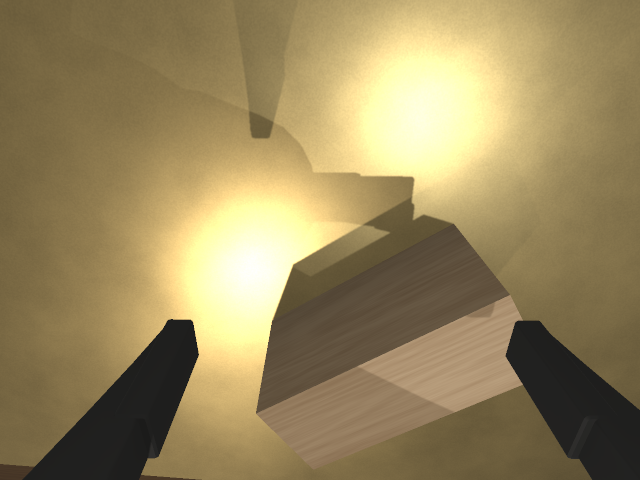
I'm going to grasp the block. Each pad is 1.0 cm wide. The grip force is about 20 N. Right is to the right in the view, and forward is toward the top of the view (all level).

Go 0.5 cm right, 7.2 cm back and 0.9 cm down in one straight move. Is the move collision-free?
Yes
